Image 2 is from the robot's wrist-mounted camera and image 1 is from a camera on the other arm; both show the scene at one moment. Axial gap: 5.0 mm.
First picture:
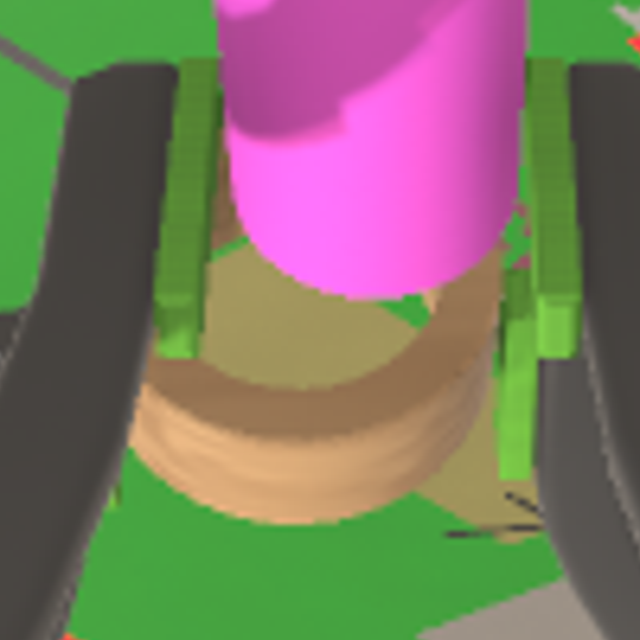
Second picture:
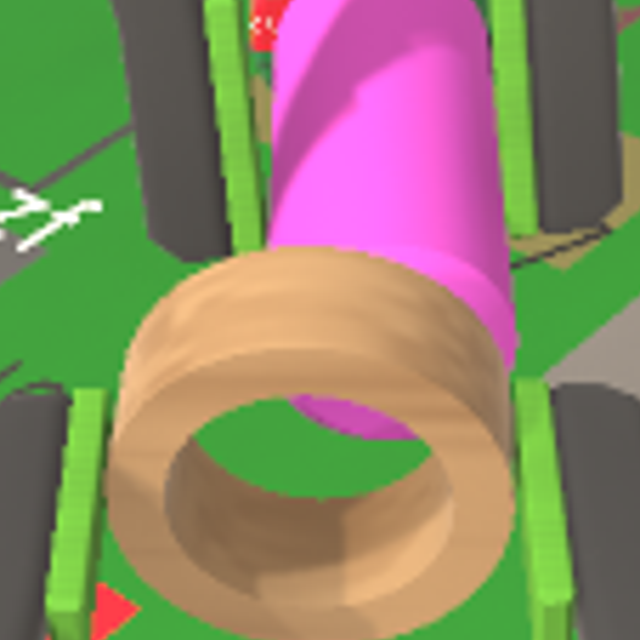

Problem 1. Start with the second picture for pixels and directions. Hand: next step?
Tilt the gripped ring's back end 2° right, pivoting on its leading end. Move the gripped ring 5.1 mm right and 1.3 mm away from the camera. Then guide it straight on.
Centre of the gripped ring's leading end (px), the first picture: (297, 260)
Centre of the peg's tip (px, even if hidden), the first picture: (376, 192)
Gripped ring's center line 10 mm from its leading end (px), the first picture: (297, 342)
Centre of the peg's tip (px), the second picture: (391, 364)
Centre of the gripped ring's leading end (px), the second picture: (316, 398)
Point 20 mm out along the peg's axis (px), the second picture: (397, 574)
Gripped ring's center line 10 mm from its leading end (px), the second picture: (308, 502)
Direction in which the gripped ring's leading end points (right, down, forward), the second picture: [0.05, -0.62, 0.78]
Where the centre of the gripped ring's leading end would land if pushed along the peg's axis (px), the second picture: (316, 349)
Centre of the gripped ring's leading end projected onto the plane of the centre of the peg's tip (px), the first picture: (295, 216)
